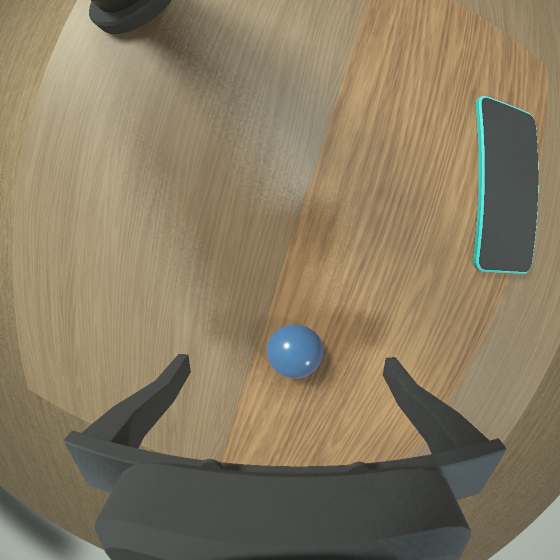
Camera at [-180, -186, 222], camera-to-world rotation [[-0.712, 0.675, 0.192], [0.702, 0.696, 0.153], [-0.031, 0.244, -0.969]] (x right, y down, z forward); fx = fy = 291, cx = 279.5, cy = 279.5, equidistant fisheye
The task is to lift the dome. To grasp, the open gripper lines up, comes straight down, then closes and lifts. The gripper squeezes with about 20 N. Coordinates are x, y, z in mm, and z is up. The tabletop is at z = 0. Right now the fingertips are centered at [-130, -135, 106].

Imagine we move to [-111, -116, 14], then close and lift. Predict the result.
A finger catches its edge, and pushes it aside.

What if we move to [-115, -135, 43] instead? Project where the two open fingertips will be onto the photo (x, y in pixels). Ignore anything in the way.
[204, 330] and [340, 333]

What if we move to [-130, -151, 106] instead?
[165, 341] and [364, 346]

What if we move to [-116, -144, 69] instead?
[184, 337] and [339, 341]

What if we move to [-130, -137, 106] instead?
[187, 361] and [382, 365]

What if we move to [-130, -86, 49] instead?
[269, 368] and [399, 366]

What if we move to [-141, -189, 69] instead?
[155, 256] and [319, 256]

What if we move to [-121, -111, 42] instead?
[235, 347] and [367, 348]

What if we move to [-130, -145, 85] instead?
[188, 333] and [362, 336]
